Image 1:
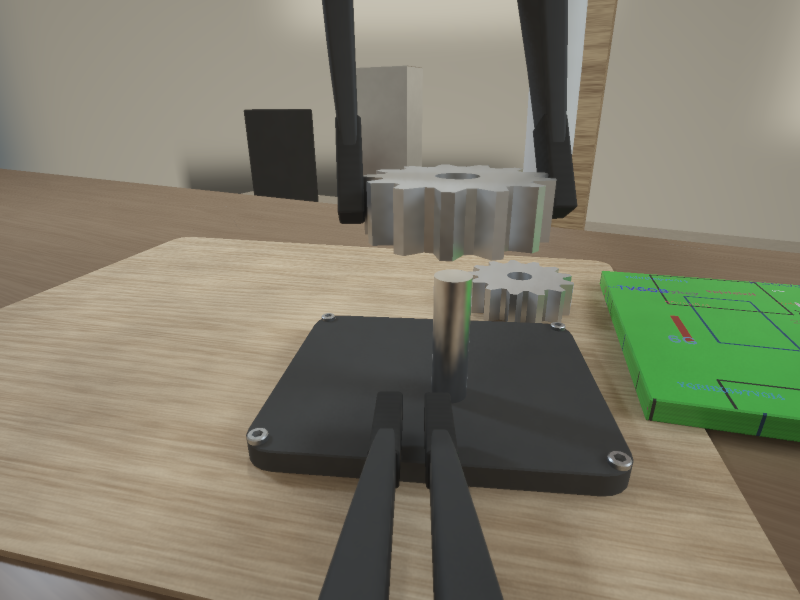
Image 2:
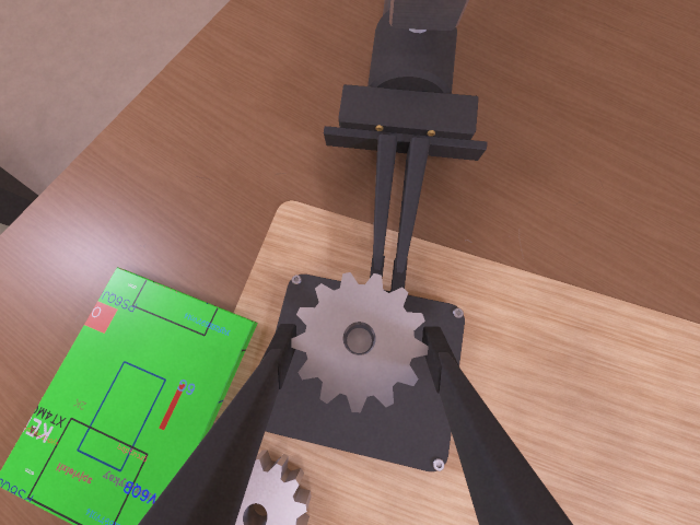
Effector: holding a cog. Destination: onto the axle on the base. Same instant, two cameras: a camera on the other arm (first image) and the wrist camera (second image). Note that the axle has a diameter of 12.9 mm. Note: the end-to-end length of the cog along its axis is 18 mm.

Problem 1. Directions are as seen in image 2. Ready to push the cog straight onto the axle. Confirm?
Yes. It's lined up and straight, so push it straight on.
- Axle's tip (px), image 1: [453, 275]
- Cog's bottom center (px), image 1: [455, 233]
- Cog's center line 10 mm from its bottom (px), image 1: [456, 202]
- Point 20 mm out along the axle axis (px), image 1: [455, 215]
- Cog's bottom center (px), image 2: [359, 339]
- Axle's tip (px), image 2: [359, 340]
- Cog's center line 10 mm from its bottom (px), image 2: [359, 338]
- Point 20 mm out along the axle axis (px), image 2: [359, 339]
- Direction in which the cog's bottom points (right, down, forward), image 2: [0.03, 0.25, 0.97]
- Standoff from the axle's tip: 14.3 mm
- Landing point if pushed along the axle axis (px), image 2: [359, 339]
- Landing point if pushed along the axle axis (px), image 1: [453, 275]
